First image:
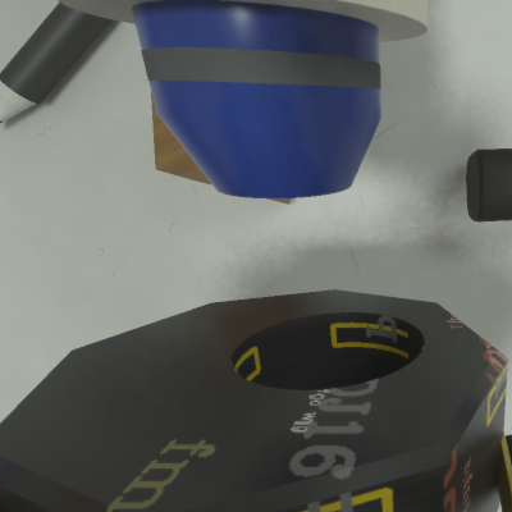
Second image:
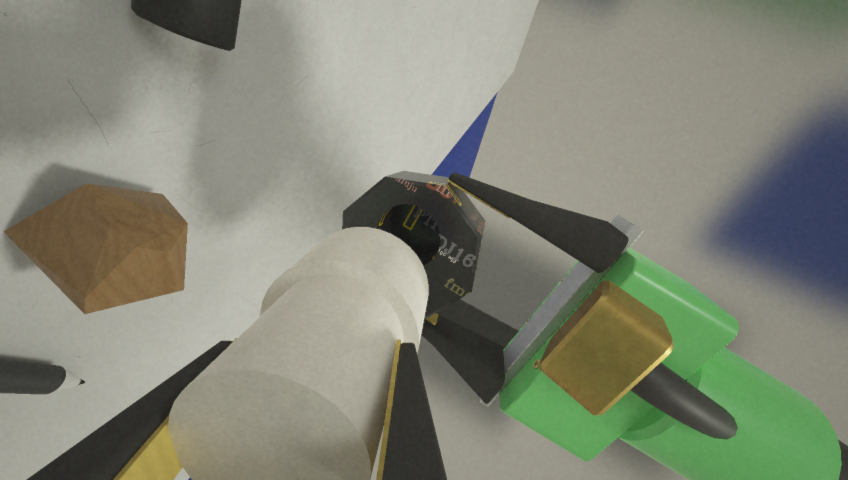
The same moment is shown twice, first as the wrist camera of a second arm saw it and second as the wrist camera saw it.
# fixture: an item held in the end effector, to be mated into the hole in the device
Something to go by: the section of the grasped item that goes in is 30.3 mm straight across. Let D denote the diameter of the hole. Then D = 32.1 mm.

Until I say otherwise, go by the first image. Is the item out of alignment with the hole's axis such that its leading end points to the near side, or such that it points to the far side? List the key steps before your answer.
Leading end at [286, 184]
20 mm back along its center line: [267, 35]
If it were straight, that would be at [270, 39]
The difference has a component of 5.2 px to the near side
At about 1.97 px/mm, that's 5.2 / 1.97 = 2.6 mm
Its back end leans asin(2.6 / 20) = 7° that way, so its leading end points to the far side
Answer: Far side
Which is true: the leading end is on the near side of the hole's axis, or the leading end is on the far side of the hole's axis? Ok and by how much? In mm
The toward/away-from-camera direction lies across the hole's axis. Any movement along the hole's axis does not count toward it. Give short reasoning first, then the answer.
The first image: leading end at [286, 184], hole at [332, 343]
The second image: leading end at [380, 263], hole at [407, 237]
Let g be the gap along the axis, d the offset away from the first image's camera, and s the offset to the right in the first image
s ≈ -4.7 mm
In the first image it looks 25.6 mm out along the axis: 0.92 g + 0.39 d + 0.01 s = 25.6
In the second image it looks -0.6 mm across the axis (right is positive): -0.85 d - 0.52 s = -0.6
Solving: g = 26.4 mm, d = 3.6 mm
Answer: 3.6 mm to the far side
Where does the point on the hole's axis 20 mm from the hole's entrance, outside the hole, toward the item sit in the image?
[322, 227]
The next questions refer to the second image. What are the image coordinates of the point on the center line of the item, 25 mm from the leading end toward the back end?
[363, 291]
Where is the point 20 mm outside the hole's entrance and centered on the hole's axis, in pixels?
[394, 250]
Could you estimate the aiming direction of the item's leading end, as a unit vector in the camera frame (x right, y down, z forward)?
[0.10, -0.32, 0.94]
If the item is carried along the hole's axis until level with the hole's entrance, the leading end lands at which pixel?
[399, 244]
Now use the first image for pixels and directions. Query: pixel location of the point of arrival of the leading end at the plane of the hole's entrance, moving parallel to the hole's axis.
[304, 338]
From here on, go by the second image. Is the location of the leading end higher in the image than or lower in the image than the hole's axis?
Lower
